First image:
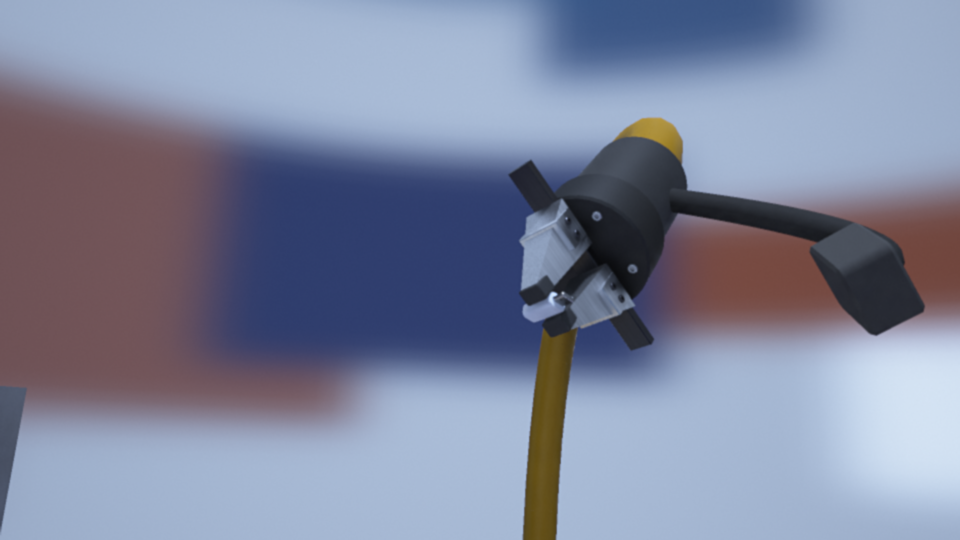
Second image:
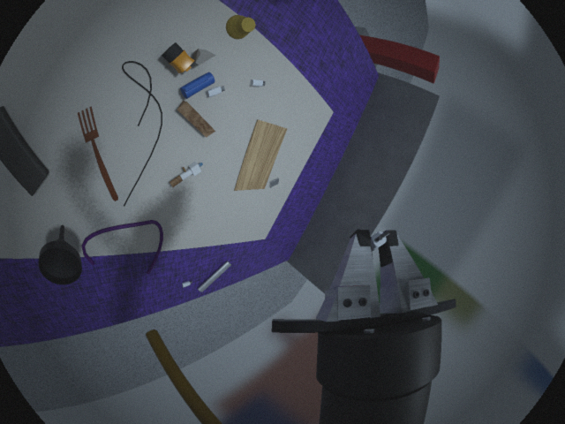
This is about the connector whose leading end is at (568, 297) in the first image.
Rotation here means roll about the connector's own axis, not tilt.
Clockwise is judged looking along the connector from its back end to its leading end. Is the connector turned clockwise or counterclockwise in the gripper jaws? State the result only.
clockwise
